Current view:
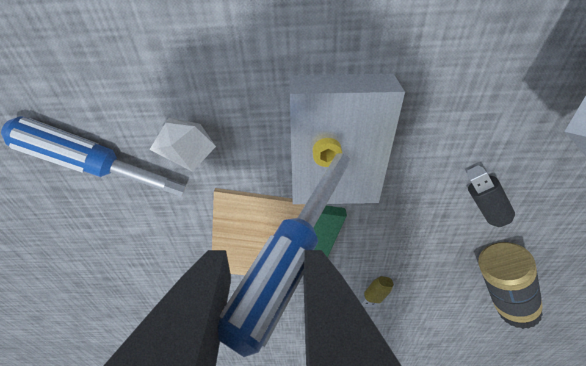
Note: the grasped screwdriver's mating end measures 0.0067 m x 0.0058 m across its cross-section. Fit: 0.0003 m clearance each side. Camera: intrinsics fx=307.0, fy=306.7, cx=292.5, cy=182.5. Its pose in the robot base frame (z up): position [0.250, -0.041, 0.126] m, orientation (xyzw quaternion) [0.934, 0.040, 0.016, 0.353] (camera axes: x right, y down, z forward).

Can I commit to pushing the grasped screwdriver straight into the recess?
Not yet. Tilt the grasped screwdriver's rear end 31 degrees right and 6 degrees towards the camera, pivoting on its tip. Move the grasped screwdriver 6.1 mm left. Then push it straight in.

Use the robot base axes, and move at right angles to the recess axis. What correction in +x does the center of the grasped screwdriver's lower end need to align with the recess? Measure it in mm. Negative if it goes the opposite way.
-5.9

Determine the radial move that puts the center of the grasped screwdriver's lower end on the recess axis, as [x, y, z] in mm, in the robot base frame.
[-5.9, -1.6, 0.0]

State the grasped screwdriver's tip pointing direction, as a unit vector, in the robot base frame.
[0.46, 0.25, -0.85]

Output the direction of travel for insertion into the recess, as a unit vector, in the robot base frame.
[0.00, 0.00, -1.00]

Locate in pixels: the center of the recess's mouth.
(327, 155)

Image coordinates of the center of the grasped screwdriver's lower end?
(343, 158)

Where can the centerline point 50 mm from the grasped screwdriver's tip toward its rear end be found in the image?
(282, 261)

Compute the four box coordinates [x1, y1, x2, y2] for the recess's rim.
[320, 148, 335, 162]

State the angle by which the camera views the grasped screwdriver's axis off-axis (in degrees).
51 degrees

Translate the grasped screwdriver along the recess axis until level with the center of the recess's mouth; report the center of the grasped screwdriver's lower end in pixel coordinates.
(342, 153)

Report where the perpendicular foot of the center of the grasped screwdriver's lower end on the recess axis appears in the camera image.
(328, 160)
